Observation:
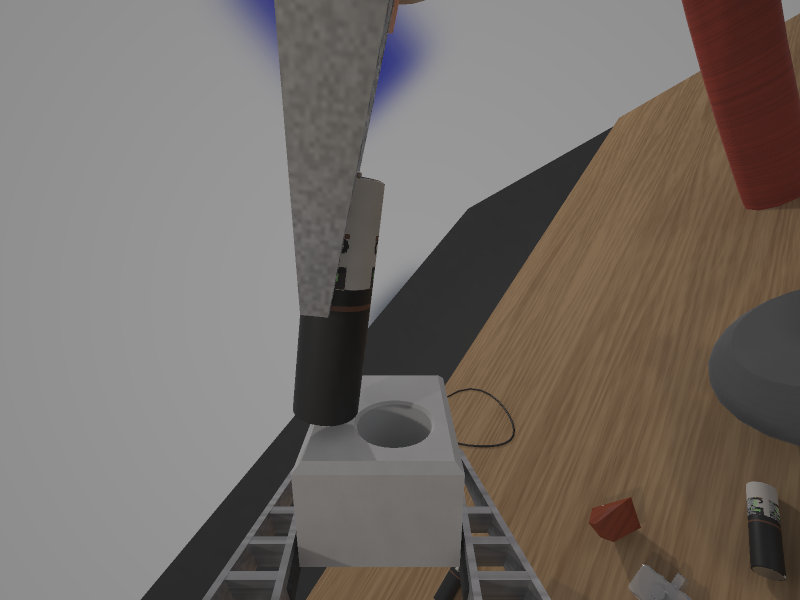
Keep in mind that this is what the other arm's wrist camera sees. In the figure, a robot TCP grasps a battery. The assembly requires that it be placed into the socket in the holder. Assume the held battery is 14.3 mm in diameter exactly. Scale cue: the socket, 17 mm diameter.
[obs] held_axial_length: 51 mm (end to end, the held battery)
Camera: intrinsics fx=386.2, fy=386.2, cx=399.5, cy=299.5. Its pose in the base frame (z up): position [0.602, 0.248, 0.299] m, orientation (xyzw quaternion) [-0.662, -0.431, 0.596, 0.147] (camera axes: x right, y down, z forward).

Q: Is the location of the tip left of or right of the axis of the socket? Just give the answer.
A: Left
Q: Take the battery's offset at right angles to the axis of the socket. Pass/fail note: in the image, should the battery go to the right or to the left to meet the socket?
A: To the right
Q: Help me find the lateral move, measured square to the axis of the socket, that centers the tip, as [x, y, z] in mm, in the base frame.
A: [-1.9, 11.3, -10.1]
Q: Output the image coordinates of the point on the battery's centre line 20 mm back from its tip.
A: (334, 324)
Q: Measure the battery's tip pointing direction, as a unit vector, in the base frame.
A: [0.19, -0.73, -0.65]
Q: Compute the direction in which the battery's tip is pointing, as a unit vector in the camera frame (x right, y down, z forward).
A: [-0.13, 0.97, 0.22]
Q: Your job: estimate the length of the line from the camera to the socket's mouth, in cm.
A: 9.2 cm
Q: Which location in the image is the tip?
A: (325, 409)
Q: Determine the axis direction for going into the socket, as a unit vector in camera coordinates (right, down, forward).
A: [0.00, 0.96, 0.28]
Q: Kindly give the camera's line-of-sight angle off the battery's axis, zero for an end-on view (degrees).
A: 60
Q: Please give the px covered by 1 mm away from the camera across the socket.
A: 2.6
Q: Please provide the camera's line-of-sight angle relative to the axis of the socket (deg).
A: 56
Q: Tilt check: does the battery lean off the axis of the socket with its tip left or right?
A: Left
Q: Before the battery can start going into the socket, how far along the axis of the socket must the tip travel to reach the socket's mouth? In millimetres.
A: 4 mm
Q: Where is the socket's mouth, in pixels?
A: (394, 421)
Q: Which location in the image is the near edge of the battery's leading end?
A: (323, 427)
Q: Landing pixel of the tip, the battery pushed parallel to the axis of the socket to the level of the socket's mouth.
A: (326, 423)
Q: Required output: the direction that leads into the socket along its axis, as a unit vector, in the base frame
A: [0.12, -0.65, -0.75]
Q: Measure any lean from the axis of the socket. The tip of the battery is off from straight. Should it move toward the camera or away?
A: away
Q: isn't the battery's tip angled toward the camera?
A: yes
